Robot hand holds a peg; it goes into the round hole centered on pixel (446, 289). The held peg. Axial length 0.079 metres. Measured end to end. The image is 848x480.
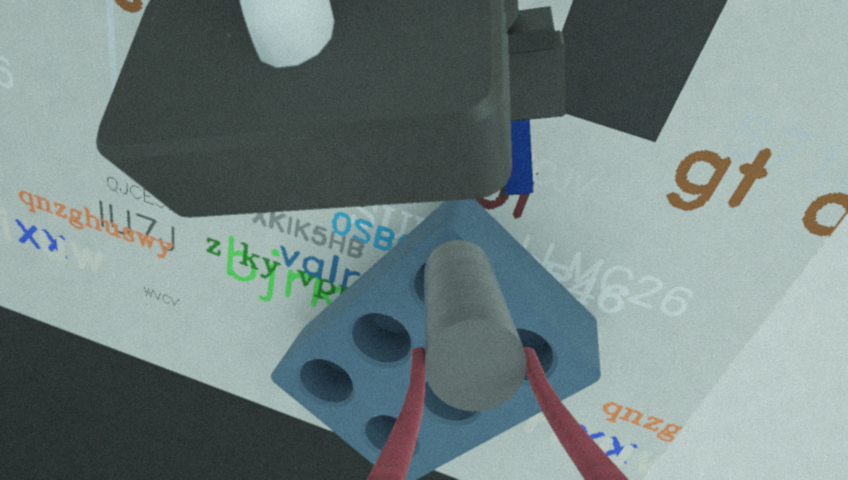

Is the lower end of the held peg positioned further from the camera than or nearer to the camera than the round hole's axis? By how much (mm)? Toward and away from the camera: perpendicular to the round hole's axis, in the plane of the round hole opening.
nearer, 22 mm

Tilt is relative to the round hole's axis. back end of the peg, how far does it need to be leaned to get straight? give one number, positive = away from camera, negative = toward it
+16°

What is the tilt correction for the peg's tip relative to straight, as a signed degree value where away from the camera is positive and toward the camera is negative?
-16°

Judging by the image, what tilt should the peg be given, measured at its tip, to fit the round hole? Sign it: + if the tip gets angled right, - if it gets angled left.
9°

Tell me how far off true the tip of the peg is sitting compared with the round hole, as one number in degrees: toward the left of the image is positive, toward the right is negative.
9°

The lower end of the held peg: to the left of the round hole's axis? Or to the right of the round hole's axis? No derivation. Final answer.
right

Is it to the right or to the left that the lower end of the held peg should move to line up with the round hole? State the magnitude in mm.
left, 2 mm
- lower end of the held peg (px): (458, 272)
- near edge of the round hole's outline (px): (455, 262)
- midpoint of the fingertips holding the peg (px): (472, 352)
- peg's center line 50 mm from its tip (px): (467, 322)
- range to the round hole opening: 24.8 cm
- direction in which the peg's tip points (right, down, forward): [0.00, -0.27, 0.96]
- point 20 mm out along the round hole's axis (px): (436, 315)
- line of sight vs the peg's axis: 19°
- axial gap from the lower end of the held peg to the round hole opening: 16 mm
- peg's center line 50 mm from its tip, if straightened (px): (431, 350)
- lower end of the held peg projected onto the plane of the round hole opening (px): (464, 252)
